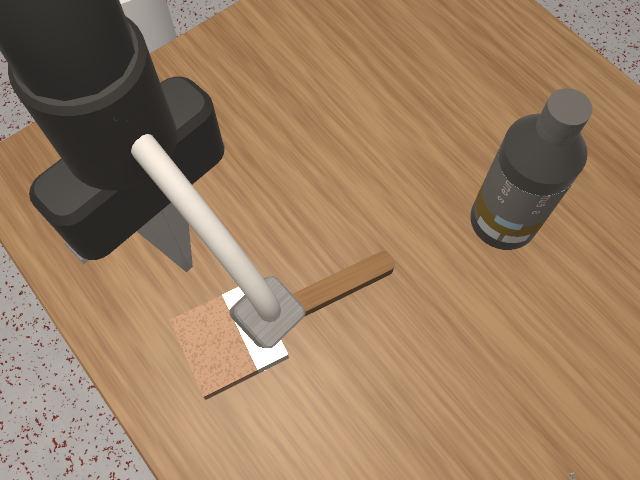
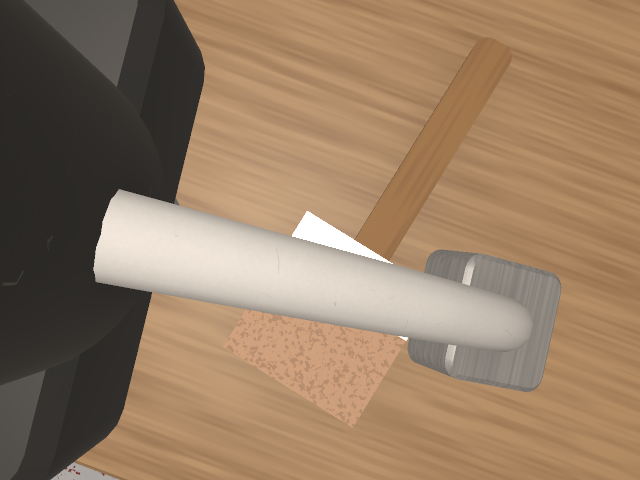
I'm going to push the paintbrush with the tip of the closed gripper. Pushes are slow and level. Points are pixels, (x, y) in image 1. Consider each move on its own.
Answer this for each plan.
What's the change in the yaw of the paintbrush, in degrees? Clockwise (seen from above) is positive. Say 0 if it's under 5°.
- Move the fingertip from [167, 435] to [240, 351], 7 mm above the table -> 0
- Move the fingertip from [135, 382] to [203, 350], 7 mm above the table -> 0
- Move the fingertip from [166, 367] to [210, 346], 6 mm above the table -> 0
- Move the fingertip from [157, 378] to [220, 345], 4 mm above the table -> 0
